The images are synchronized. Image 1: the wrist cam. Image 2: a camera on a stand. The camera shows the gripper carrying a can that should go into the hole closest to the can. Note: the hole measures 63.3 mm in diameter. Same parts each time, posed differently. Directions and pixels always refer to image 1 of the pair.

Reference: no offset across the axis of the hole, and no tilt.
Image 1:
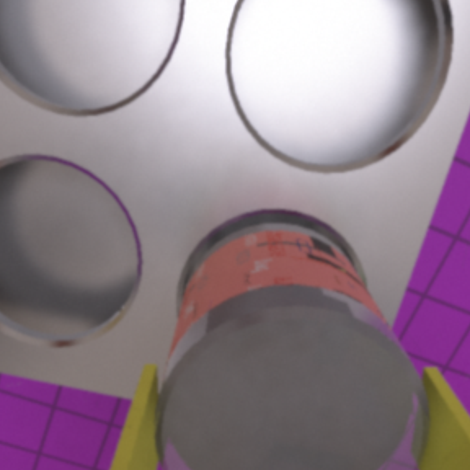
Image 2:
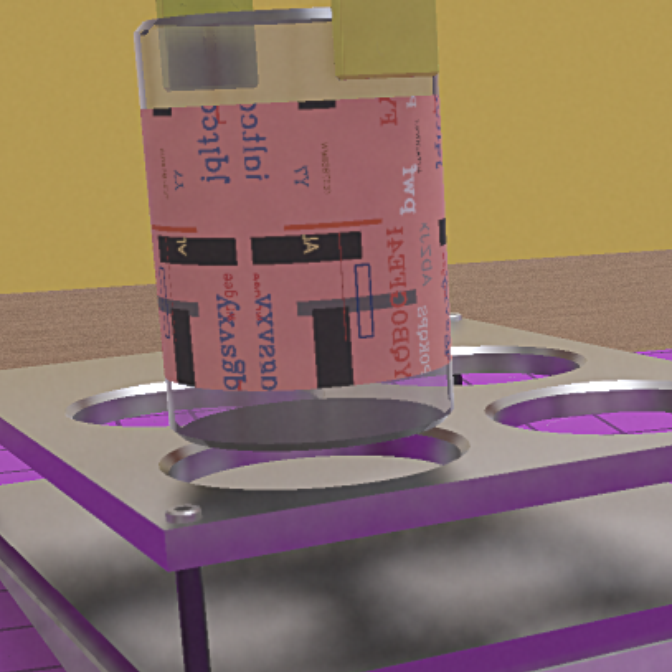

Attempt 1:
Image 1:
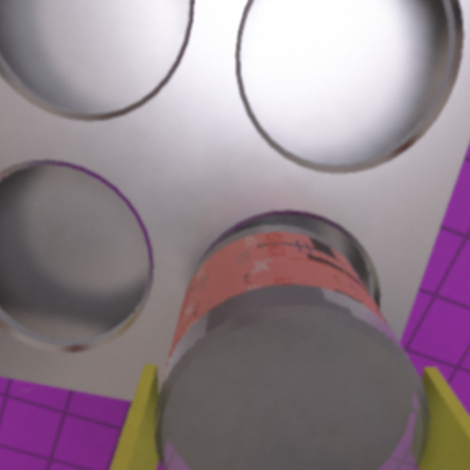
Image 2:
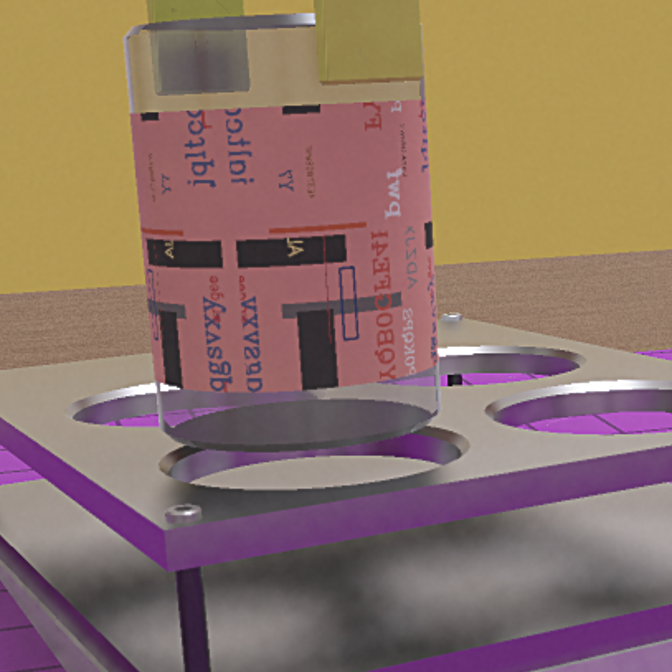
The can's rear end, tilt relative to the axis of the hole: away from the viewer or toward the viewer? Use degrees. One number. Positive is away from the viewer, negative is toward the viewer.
0.0
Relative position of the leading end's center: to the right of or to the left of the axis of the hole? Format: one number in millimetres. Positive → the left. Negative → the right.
+4.2
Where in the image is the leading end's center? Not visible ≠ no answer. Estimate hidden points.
(272, 313)
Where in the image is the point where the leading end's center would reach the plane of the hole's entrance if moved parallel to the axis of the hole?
(271, 308)

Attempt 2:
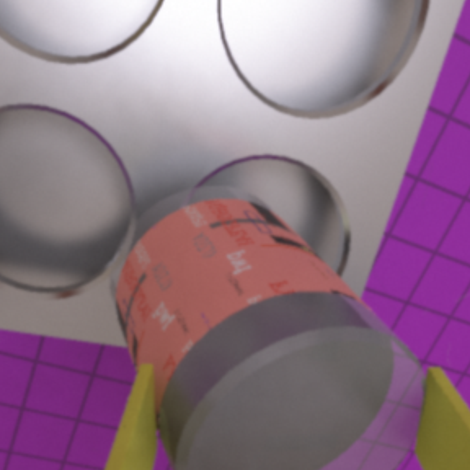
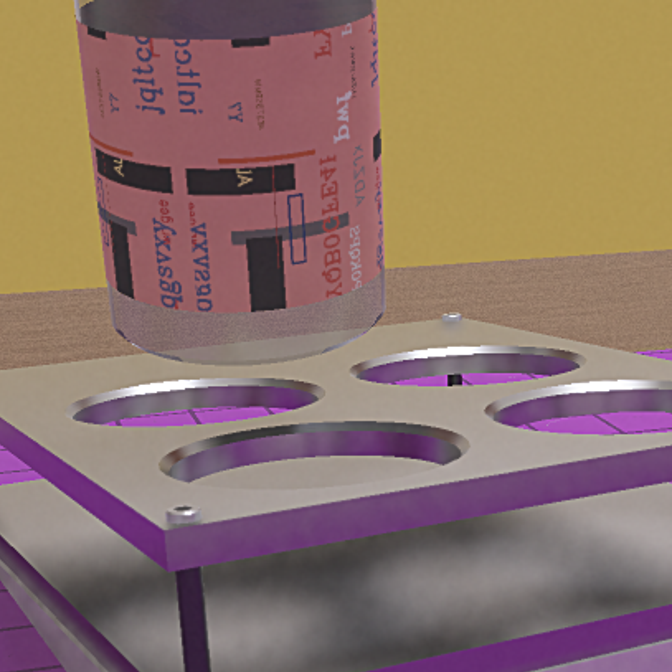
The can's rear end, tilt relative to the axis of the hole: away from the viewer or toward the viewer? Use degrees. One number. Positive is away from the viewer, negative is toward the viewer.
+10.9
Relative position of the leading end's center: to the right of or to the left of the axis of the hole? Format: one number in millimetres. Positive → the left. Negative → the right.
+22.1
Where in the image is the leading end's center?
(202, 276)
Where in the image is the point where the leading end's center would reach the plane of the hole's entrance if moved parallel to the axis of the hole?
(196, 248)

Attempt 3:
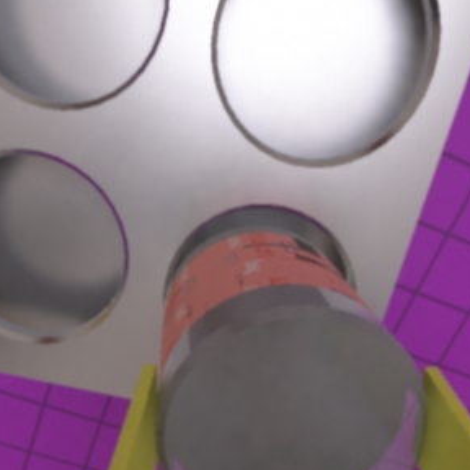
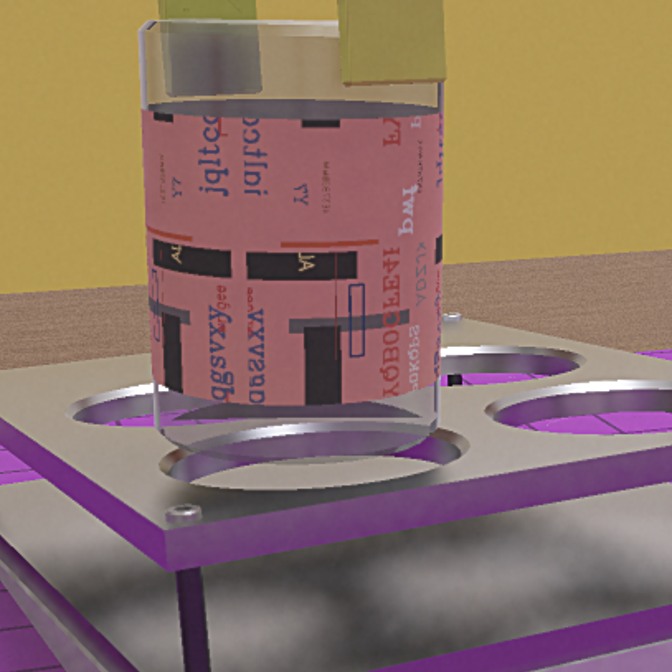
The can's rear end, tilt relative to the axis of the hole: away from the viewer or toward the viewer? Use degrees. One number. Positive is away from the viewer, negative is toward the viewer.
-0.1
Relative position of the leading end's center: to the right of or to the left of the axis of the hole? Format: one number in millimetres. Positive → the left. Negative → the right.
+2.3
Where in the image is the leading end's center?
(253, 314)
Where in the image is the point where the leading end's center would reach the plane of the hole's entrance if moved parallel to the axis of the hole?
(253, 309)

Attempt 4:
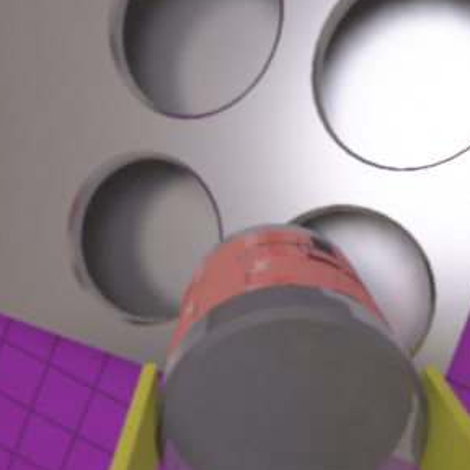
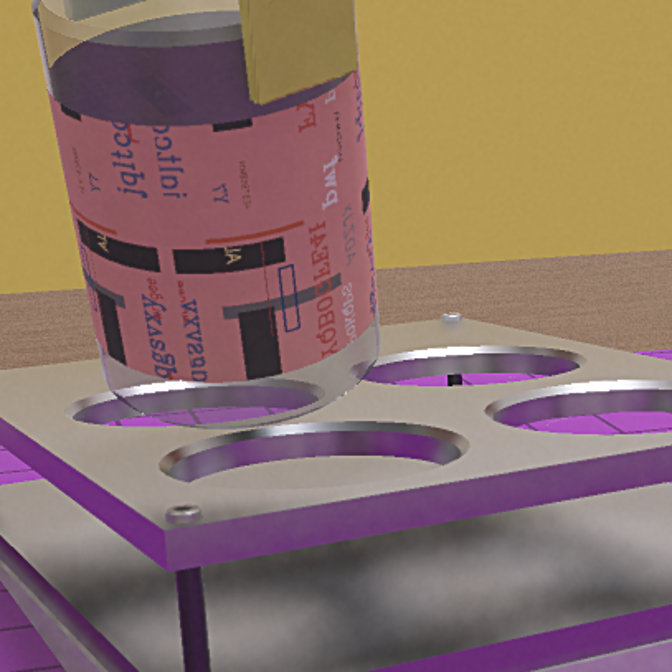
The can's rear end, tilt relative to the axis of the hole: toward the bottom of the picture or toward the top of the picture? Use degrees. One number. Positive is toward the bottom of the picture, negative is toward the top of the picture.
+14.7
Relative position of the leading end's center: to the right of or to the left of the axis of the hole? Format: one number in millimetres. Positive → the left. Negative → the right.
+19.4
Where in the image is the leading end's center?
(272, 312)
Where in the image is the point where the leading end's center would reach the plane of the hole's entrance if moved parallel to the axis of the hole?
(284, 307)

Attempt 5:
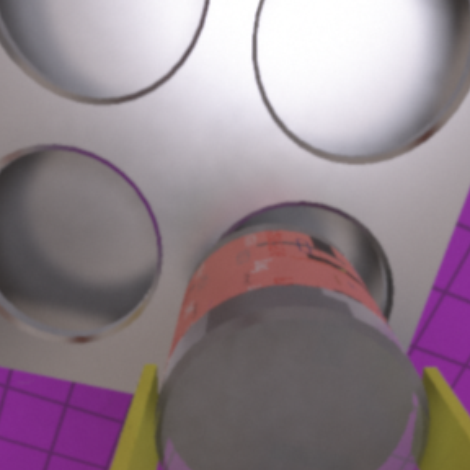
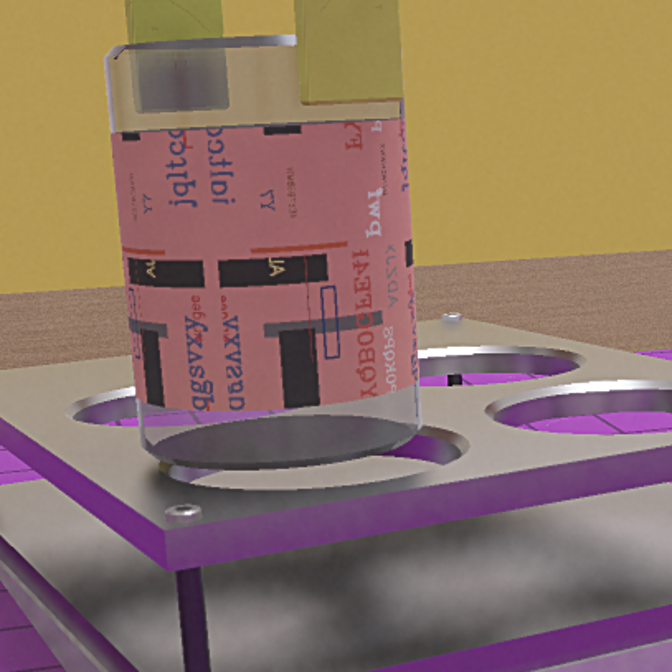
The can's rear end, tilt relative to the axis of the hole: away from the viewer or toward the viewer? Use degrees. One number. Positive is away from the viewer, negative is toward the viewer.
0.0
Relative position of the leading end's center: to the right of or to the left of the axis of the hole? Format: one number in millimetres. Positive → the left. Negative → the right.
+8.1
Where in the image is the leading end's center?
(272, 312)
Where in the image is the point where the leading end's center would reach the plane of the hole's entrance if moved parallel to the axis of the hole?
(271, 310)
